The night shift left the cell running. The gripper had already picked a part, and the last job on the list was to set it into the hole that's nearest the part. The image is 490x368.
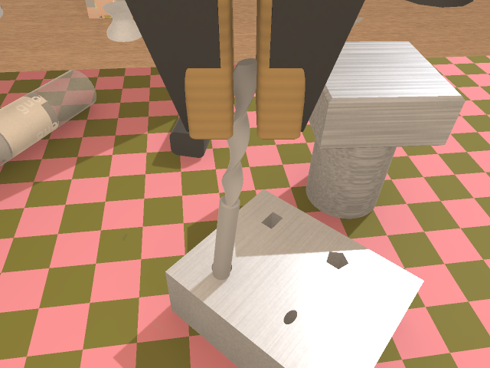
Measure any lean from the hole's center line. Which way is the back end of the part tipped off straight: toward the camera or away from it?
The back end is tipped away from the camera.
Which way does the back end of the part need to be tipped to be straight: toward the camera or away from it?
The back end needs to be tipped toward the camera.
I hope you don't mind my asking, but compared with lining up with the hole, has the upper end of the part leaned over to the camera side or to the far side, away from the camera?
Far side
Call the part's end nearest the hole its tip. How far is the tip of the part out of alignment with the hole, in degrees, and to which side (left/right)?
4.7 degrees, left
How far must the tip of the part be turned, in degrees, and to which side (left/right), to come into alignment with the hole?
4.7 degrees, right
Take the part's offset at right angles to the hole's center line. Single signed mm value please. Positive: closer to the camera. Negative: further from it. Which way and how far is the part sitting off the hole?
2.3
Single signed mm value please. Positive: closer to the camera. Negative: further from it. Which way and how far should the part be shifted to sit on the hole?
-2.3
